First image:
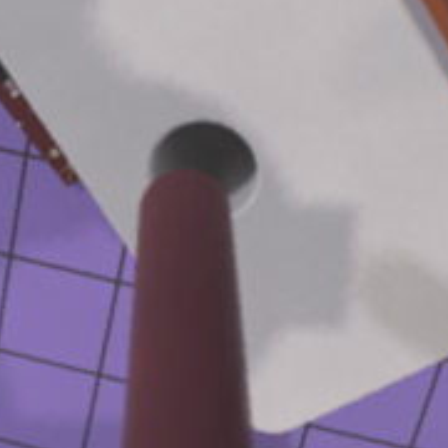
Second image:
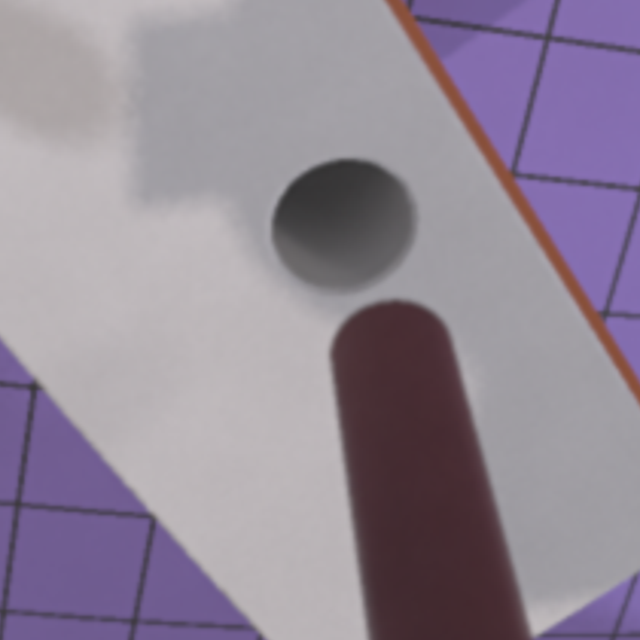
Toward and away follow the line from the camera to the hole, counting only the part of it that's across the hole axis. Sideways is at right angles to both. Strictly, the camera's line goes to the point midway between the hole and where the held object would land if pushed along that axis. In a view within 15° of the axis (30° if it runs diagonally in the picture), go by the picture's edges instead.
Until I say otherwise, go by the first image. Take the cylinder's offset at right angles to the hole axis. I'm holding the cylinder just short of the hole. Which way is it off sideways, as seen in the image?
Left.
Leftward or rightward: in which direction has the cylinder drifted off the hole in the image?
Leftward
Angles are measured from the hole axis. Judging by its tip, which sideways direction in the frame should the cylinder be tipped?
Right
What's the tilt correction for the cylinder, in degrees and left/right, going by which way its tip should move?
6.6° right
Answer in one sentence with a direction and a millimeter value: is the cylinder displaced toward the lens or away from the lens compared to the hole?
It is displaced 2.5 mm toward the lens.
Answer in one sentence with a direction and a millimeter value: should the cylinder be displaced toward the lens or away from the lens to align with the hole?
It should be displaced 2.5 mm away from the lens.
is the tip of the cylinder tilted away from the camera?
yes
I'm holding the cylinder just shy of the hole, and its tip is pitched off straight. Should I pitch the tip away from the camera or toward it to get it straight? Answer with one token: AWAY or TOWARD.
TOWARD
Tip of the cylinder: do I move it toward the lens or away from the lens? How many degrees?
Toward the lens, 3.2°
